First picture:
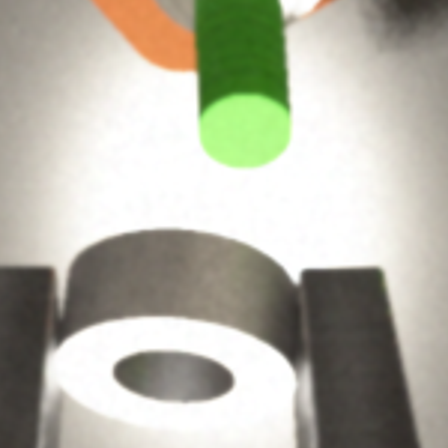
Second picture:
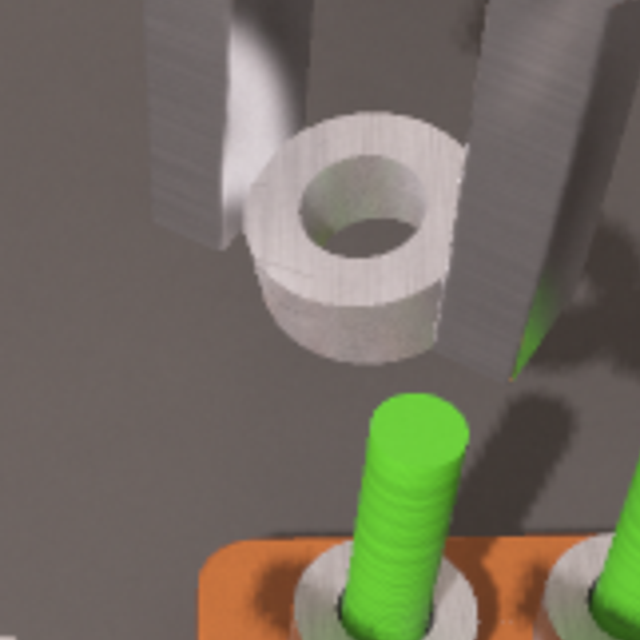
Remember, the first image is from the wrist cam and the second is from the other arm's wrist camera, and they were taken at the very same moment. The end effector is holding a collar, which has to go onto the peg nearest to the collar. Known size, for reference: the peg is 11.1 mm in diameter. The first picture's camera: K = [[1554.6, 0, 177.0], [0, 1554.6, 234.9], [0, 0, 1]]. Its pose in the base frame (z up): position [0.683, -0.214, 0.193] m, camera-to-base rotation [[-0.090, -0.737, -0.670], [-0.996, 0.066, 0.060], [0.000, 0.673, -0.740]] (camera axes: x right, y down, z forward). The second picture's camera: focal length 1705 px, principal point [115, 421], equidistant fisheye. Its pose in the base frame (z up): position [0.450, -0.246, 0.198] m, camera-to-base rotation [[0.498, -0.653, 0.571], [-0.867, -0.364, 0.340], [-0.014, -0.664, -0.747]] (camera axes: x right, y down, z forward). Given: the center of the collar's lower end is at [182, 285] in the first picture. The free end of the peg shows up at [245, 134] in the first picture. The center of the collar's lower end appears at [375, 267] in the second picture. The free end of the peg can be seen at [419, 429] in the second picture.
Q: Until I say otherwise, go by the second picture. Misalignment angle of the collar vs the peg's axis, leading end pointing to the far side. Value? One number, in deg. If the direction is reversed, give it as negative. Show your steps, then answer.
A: Leading end at [375, 267]
10 mm back along its center line: [363, 208]
If it were straight, that would be at [384, 193]
The difference has a component of 14.9 px to the near side
At about 6.6 px/mm, that's 14.9 / 6.6 = 2.3 mm
Its rear end leans asin(2.3 / 10) = 13° that way, so its leading end points to the far side
So: 13

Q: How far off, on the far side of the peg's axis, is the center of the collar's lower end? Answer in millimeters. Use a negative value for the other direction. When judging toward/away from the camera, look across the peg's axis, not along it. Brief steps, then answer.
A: The second picture: leading end at [375, 267], peg at [419, 429]
The first picture: leading end at [182, 285], peg at [245, 134]
Let g be the gap along the axis, d the offset away from the second picture's camera, and s the offset to the right in the second picture
s ≈ -7.3 mm
In the second picture it looks 15.6 mm out along the axis: 0.67 g + 0.74 d + 0.02 s = 15.6
In the first picture it looks 15.1 mm out along the axis: 0.62 g - 0.74 d - 0.24 s = 15.1
Solving: g = 22.6 mm, d = 0.9 mm
So: 0.9

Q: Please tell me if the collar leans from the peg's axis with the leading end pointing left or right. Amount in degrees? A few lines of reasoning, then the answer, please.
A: Leading end at [375, 267]
10 mm back along its center line: [363, 208]
If it were straight, that would be at [384, 193]
The difference has a component of 18.4 px left
At about 10.16 px/mm, that's 18.4 / 10.16 = 1.8 mm
Its rear end leans asin(1.8 / 10) = 10° that way, so its leading end points right
So: 10° right
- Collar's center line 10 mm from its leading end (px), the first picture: [174, 373]
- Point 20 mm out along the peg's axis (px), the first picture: [251, 255]
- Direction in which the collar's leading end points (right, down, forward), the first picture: [0.08, -0.85, 0.52]
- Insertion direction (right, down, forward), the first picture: [0.00, -0.67, 0.74]
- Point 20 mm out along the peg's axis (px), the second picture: [442, 301]
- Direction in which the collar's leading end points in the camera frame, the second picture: [0.24, 0.50, 0.83]
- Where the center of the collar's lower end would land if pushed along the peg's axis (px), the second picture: [356, 413]
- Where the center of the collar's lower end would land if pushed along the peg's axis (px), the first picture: [181, 147]

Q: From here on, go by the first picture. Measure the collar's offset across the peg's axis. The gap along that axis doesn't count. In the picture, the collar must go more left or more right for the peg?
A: More right

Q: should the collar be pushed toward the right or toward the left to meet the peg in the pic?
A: toward the right
